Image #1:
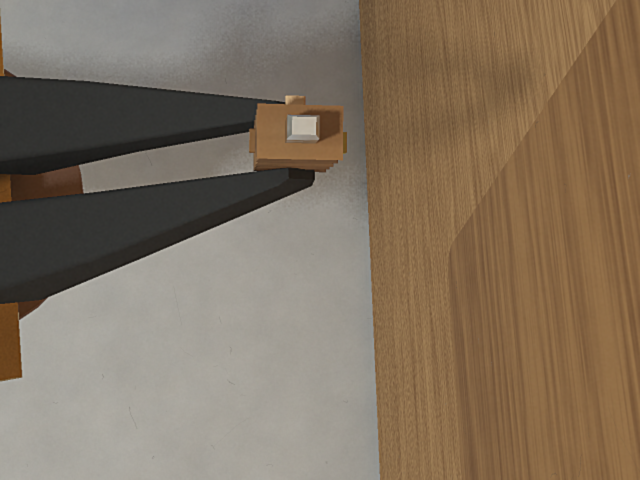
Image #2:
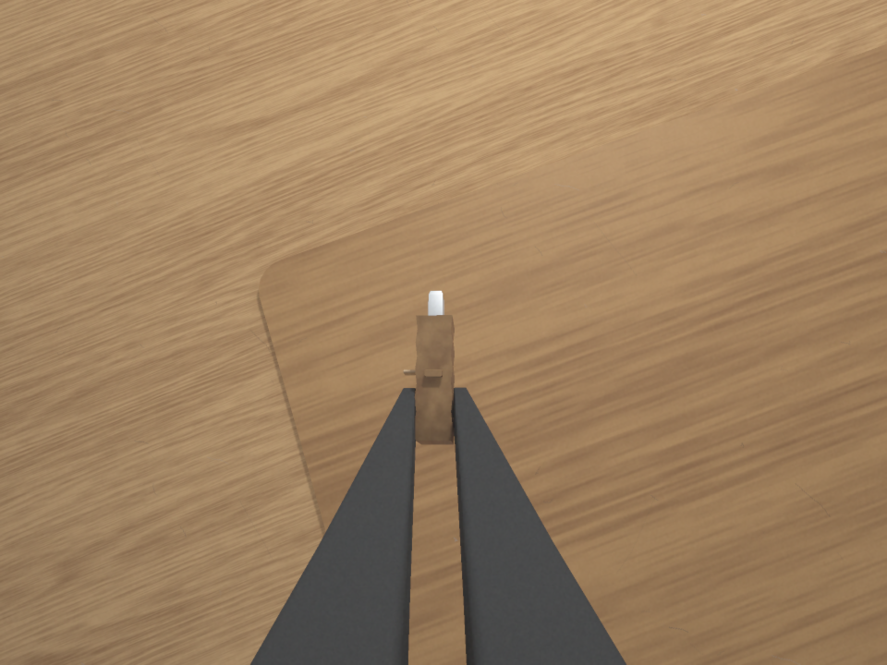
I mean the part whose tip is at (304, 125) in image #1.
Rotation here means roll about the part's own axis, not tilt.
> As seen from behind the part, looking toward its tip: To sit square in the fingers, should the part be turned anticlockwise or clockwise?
clockwise
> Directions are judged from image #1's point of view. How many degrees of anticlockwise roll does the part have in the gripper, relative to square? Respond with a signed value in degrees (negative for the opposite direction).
-4
